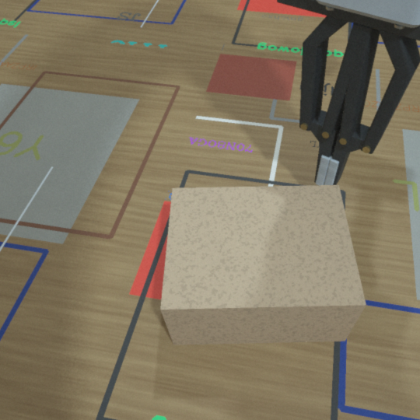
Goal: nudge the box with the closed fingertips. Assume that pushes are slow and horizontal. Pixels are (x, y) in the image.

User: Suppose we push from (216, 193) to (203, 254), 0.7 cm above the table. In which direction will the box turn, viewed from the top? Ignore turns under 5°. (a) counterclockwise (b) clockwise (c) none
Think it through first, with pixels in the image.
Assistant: In the image, it goes mostly down.
The center of mass is at (257, 263). Projected to the push's height, it's at (256, 278).
The push's line passes left of the center of mass.
Pushing down, left of the center of mass, turns it counterclockwise.
Answer: a
